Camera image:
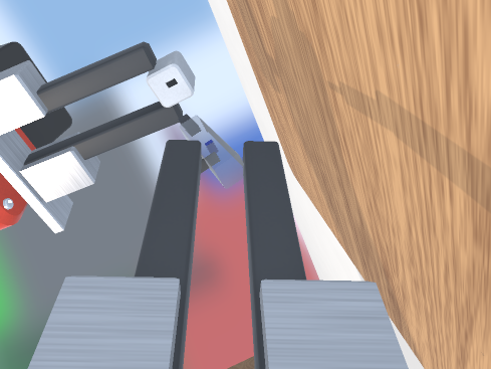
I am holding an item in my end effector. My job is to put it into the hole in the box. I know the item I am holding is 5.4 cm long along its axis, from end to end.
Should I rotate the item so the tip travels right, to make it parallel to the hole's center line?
Yes
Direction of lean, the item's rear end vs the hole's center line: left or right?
Right
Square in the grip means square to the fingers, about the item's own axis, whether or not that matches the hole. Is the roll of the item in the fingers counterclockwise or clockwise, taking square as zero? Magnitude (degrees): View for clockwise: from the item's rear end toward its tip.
27.8 degrees counterclockwise
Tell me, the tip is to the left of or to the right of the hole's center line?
Right
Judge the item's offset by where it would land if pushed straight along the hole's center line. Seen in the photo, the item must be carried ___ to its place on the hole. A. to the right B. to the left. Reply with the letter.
B
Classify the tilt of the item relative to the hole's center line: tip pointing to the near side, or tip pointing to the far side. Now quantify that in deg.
16.4 degrees to the far side
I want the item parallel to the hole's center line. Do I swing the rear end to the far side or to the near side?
Far side
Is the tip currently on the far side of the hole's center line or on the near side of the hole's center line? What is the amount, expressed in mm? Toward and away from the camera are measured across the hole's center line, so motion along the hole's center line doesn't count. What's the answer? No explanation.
9.4 mm to the far side
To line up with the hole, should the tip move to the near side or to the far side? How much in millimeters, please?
9.4 mm to the near side
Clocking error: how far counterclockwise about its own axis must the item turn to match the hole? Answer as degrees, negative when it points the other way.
3.1
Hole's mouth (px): [171, 83]
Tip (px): [183, 118]
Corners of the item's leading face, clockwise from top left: [177, 119], [186, 113], [189, 118], [180, 123]
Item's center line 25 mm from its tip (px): [201, 138]
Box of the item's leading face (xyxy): [177, 113, 189, 123]
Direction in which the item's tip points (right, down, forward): [-0.35, -0.33, 0.88]
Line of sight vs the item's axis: 22.7 degrees
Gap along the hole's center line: 11.8 mm
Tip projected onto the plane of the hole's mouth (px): [185, 105]
